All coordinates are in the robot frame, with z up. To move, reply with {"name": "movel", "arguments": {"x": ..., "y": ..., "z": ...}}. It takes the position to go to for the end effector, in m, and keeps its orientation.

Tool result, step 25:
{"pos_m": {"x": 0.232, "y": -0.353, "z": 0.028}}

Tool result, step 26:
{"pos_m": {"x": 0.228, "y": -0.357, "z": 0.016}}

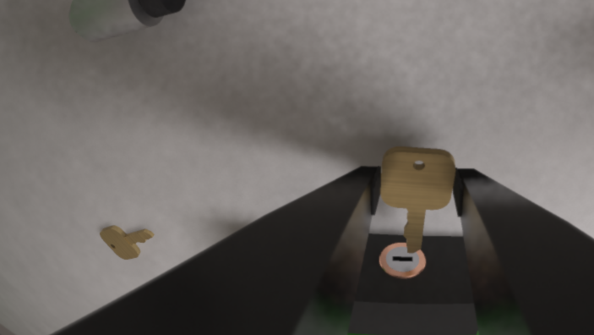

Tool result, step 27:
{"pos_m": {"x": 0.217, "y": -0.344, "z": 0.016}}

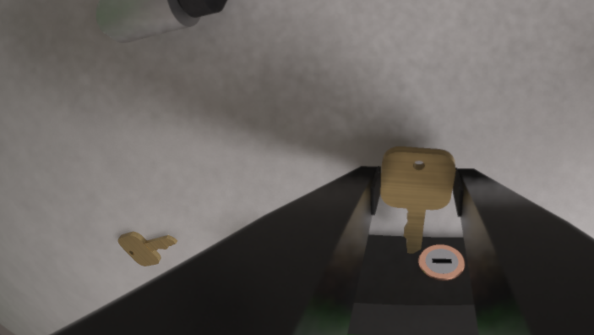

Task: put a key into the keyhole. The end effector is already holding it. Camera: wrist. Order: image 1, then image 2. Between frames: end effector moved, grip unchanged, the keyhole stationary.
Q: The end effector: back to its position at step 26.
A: {"name": "movel", "arguments": {"x": 0.228, "y": -0.357, "z": 0.016}}
